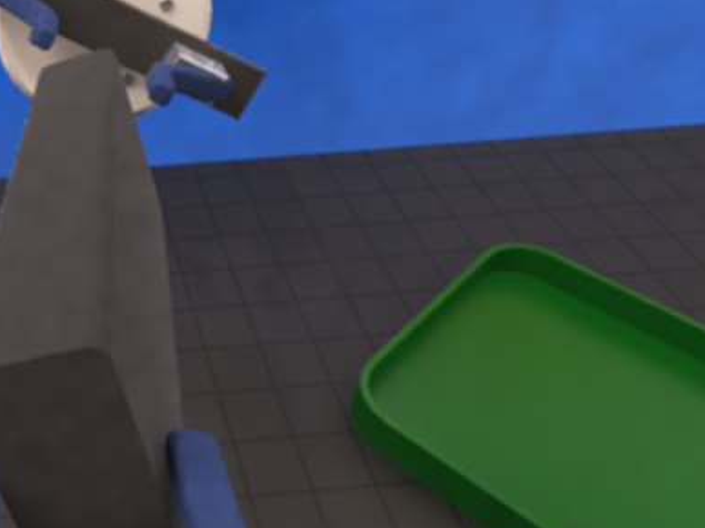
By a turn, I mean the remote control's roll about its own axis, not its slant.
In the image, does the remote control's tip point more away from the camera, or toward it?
Away
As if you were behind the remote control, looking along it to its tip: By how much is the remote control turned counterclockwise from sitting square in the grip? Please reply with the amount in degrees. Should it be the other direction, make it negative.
18
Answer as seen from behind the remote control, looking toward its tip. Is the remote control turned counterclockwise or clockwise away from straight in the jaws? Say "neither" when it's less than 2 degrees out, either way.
Counterclockwise
